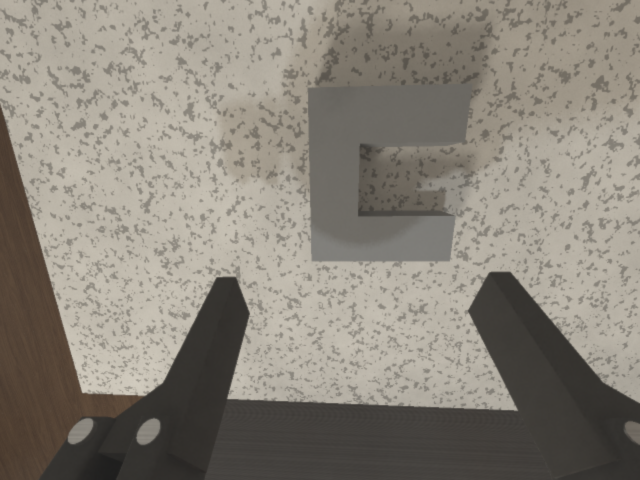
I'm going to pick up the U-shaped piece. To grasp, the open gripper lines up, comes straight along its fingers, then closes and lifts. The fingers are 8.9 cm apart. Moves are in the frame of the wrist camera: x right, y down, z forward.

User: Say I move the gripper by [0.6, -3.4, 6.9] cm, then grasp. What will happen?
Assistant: A finger hits the U-shaped piece on the way in.

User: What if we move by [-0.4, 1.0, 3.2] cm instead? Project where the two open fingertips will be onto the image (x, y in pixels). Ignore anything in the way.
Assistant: [254, 302] and [429, 299]

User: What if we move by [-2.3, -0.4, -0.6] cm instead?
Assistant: [176, 290] and [424, 286]

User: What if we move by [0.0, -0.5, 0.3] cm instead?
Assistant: [246, 281] and [472, 277]

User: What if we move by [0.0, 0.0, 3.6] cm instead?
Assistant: [263, 281] and [434, 278]

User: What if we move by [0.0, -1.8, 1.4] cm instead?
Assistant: [252, 249] and [457, 244]

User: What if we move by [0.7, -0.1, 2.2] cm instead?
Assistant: [271, 284] and [462, 281]

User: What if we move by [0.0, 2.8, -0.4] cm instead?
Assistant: [240, 374] and [485, 374]

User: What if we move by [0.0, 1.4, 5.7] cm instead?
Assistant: [271, 298] and [418, 296]
